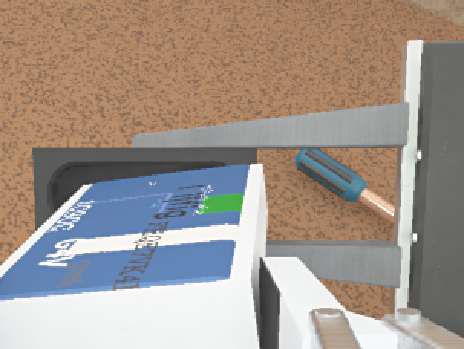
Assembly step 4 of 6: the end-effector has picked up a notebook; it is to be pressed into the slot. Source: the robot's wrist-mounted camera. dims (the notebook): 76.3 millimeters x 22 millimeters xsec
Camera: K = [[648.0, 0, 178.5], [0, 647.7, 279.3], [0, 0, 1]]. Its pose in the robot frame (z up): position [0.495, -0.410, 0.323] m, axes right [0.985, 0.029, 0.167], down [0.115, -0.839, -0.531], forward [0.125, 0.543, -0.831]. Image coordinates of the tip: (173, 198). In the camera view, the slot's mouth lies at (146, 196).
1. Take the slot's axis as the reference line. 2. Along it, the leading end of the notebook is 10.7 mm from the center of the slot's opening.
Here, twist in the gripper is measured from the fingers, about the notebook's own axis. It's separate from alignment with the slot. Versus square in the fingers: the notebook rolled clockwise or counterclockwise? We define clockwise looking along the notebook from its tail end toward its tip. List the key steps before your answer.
Across its tip, its midline runs from (87, 208) to (263, 187)
Square in the fingers, that would run from (85, 194) to (264, 202)
So it's rolled about 9° counterclockwise
So: Counterclockwise
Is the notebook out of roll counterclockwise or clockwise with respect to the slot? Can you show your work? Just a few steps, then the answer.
Across its tip, its midline runs from (87, 208) to (263, 187)
Matched to the slot, that would run from (85, 196) to (264, 200)
So it's rolled about 8° counterclockwise
So: Counterclockwise
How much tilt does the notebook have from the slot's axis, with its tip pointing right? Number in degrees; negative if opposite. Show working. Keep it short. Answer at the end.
Tip at (173, 198)
50 mm back along its center line: (151, 239)
If it were straight, that would be at (178, 203)
The difference has a component of 26.6 px left
At about 2.91 px/mm, that's 26.6 / 2.91 = 9.1 mm
Its tail end leans asin(9.1 / 50) = 10° that way, so its tip points right
So: 10
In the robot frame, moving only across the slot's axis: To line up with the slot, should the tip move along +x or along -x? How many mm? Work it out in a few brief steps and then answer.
Move right ≈ -11.4 mm, along [0.99, 0.06, 0.14]
Move down in the image ≈ -0.3 mm, along [0.13, -0.74, -0.66]
x: -11.4 × 0.99 + -0.3 × 0.13 = -11.3 mm
So: 11.3 mm -x
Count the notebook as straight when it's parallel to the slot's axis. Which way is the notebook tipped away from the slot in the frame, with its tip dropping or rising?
rising
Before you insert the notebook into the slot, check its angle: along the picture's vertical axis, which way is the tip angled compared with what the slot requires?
Up
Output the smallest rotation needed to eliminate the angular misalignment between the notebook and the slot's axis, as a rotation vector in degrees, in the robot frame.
[-16, 7, 5]
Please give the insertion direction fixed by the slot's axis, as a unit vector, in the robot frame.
[0.06, 0.67, -0.74]
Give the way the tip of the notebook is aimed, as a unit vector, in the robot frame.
[0.21, 0.83, -0.52]
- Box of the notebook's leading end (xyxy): [86, 166, 264, 228]
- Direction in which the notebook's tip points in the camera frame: [0.14, -0.40, 0.91]
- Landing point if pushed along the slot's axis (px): (172, 197)
